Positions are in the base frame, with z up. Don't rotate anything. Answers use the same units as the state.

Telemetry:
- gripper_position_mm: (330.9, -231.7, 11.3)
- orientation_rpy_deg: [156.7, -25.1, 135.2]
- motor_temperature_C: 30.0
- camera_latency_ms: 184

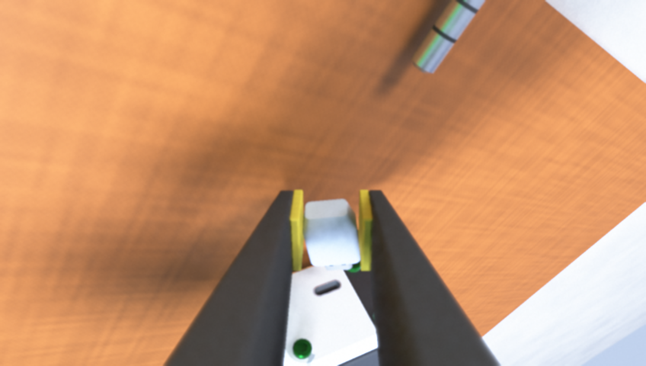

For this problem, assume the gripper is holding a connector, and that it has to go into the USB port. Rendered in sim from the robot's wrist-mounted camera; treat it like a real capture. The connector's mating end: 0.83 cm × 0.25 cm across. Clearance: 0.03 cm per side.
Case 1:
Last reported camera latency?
184 ms
